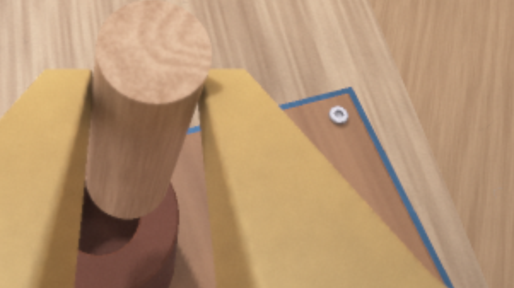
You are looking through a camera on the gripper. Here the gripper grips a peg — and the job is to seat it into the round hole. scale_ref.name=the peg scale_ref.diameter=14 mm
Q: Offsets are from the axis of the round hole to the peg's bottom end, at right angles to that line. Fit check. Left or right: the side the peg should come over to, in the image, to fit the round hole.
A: Left

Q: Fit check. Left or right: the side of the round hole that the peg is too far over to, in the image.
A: Right

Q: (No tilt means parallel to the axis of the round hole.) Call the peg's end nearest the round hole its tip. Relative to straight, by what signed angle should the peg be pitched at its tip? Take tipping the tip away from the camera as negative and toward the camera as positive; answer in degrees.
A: +5°

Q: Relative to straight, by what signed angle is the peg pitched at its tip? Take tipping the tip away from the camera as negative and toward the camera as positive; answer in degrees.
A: -5°

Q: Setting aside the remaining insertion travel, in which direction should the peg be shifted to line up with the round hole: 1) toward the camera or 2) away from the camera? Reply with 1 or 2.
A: 2

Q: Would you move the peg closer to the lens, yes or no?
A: No

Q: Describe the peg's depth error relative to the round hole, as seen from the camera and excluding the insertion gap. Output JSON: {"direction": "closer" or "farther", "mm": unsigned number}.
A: {"direction": "closer", "mm": 1}

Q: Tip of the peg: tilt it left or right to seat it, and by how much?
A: Right by 5°
